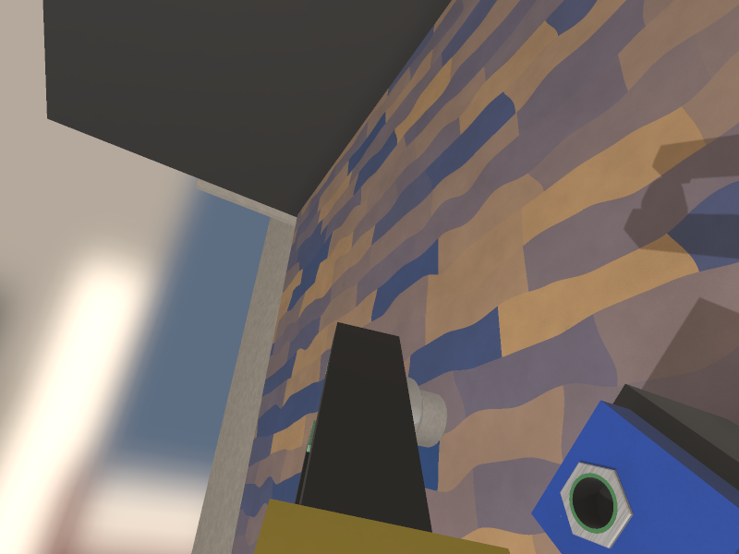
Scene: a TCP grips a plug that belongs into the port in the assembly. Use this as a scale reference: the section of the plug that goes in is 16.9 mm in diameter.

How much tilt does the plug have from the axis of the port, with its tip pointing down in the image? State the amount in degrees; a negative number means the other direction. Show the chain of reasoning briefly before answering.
Tip at x=437, y=421
10 mm back along its center line: x=411, y=415
If it were straight, that would be at x=411, y=415
The difference has a component of 0.0 px up in the image
At about 3.27 px/mm, that's 0.0 / 3.27 = 0.0 mm
Its tail end leans asin(0.0 / 10) = 0° that way
Answer: 0
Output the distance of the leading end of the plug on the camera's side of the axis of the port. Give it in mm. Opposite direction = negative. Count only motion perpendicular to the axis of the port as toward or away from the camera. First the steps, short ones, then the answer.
Tip at x=437, y=421, port at x=592, y=502
Gap along the axis ≈ 72.7 mm
Pushed straight in, it lands at x=589, y=458
Its miss has a component of 5.2 px away from the camera
Scale that way ≈ 2.36 px/mm
Offset = 5.2 / 2.36 = 2.2 mm
Answer: -2.2
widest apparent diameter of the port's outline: 52 px
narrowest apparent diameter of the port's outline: 40 px
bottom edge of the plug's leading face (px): x=434, y=440
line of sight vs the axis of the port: 38°
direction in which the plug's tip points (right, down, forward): [0.86, 0.32, 0.39]
